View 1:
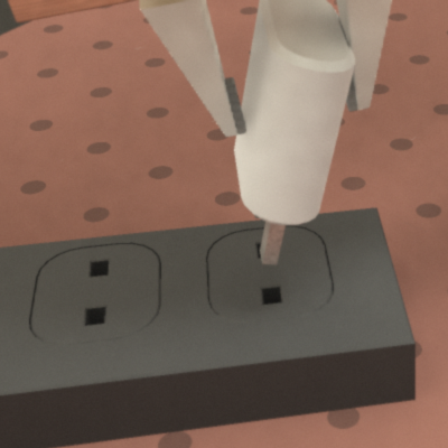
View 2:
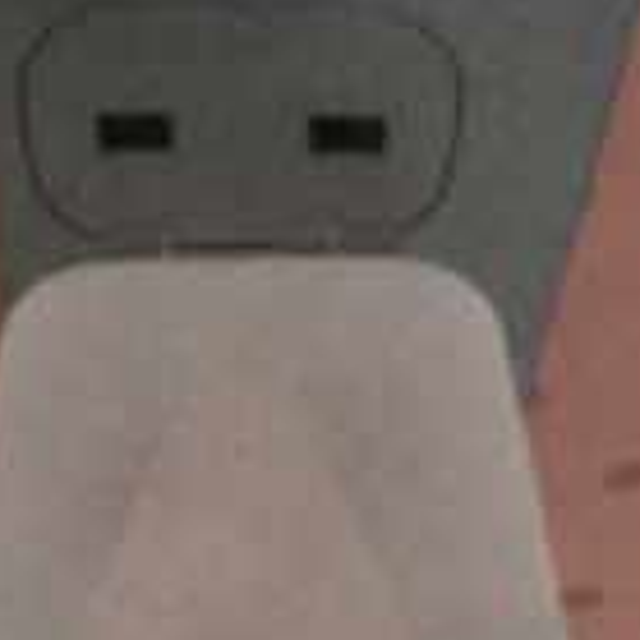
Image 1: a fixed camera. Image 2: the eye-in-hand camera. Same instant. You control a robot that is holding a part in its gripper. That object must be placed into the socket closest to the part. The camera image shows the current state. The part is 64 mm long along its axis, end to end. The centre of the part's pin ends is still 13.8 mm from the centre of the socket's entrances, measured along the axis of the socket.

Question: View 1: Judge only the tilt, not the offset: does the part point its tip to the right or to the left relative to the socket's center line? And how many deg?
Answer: left, 15°
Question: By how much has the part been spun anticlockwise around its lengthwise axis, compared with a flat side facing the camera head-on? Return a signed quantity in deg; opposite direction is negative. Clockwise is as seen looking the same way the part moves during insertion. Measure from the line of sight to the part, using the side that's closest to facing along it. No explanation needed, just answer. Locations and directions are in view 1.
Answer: 12
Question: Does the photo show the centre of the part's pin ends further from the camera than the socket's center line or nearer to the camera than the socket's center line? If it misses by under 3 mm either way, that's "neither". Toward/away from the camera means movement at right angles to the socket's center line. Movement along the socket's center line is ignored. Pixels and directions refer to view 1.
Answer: neither
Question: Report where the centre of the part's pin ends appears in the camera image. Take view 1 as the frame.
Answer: (264, 235)
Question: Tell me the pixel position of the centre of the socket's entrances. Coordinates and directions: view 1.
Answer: (268, 271)
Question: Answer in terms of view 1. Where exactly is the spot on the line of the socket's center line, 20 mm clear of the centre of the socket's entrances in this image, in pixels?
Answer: (261, 215)
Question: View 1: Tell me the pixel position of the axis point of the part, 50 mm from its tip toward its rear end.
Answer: (296, 75)
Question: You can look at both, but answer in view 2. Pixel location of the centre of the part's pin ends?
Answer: (250, 234)
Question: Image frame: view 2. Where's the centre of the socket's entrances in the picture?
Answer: (240, 134)
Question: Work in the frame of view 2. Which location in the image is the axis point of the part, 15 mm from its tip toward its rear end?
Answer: (251, 327)
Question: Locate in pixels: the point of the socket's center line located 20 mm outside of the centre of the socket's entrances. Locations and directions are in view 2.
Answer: (238, 282)
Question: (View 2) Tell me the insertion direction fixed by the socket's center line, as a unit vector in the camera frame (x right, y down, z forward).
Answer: [0.00, -0.87, 0.49]
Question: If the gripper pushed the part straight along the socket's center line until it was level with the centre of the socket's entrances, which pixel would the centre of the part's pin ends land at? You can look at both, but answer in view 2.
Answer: (251, 135)
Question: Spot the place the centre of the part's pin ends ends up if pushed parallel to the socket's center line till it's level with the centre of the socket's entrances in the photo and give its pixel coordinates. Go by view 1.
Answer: (268, 273)
